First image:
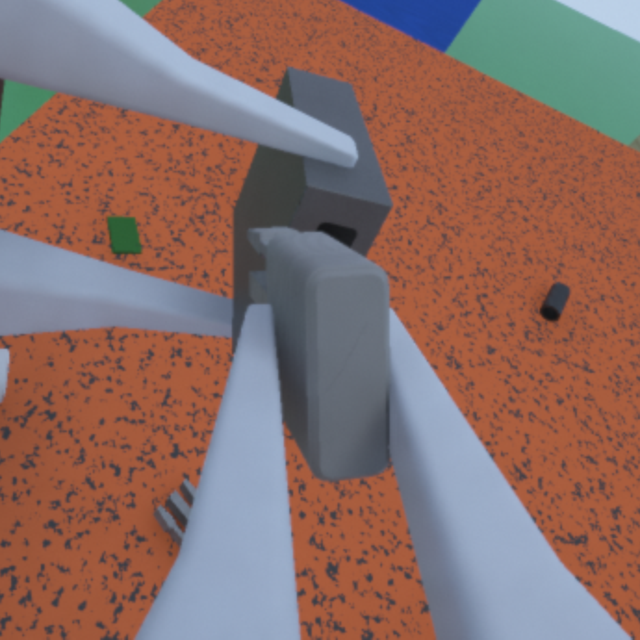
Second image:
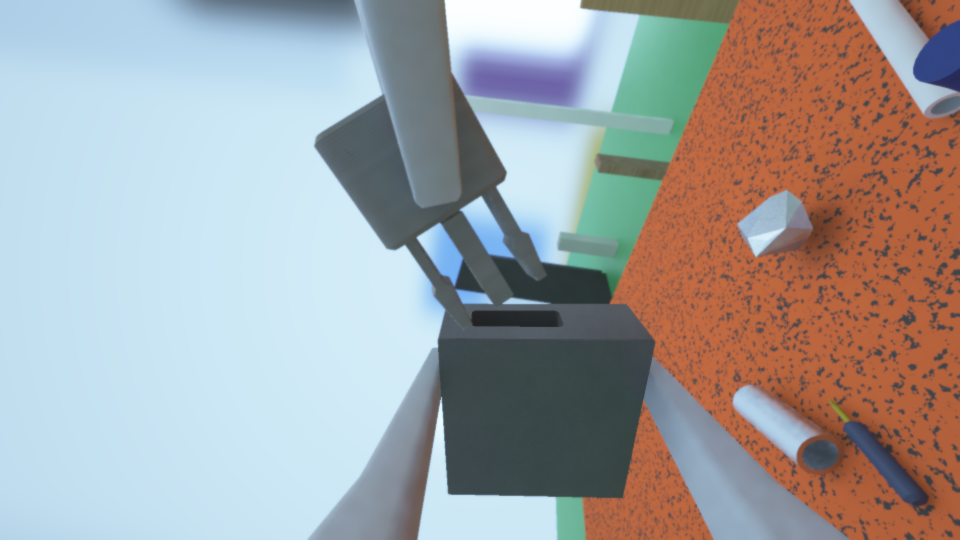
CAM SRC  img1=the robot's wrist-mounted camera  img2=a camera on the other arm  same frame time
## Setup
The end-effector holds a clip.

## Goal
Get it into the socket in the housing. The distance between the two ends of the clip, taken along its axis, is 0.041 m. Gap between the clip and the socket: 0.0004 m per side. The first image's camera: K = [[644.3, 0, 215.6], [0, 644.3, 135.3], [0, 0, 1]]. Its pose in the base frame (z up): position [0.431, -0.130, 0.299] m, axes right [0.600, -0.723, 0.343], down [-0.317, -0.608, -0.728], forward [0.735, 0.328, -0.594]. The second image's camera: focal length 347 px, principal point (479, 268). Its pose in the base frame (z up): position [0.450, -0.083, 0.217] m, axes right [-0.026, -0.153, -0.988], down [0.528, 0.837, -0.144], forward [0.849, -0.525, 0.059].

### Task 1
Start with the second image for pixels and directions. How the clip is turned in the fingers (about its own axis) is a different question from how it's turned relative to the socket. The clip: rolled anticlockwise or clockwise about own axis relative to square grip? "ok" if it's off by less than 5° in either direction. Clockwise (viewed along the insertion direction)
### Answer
ok
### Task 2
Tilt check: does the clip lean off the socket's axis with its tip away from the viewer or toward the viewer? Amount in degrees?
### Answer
0°
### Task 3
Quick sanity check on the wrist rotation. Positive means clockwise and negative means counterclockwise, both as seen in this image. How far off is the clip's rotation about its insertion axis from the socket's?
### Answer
-15°
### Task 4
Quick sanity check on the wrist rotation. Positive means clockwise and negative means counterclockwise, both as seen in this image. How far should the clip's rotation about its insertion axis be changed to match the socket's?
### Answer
15°
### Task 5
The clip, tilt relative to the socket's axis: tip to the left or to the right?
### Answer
right
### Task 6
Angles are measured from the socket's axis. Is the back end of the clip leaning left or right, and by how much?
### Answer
Left, 30°
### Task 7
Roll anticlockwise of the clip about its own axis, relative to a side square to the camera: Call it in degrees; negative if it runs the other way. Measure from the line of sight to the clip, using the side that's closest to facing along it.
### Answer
3
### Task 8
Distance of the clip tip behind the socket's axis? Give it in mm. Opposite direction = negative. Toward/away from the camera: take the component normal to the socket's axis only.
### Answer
-12.8
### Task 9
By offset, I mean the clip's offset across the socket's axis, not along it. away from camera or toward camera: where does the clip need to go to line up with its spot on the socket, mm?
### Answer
away from camera, 12.8 mm
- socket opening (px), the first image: (319, 267)
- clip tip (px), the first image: (268, 281)
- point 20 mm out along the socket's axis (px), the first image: (333, 348)
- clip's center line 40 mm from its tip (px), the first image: (350, 374)
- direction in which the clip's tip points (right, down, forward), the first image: [-0.15, -0.04, 0.99]
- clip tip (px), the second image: (501, 297)
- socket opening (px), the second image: (516, 318)
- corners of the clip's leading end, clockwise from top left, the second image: (458, 318), (534, 267), (547, 275), (463, 330)
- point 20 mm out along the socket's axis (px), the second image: (518, 239)
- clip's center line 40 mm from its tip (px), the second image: (381, 107)
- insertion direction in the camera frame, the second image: [0.01, 0.93, 0.37]
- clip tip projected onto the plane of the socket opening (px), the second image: (500, 348)
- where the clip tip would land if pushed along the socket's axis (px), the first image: (265, 237)
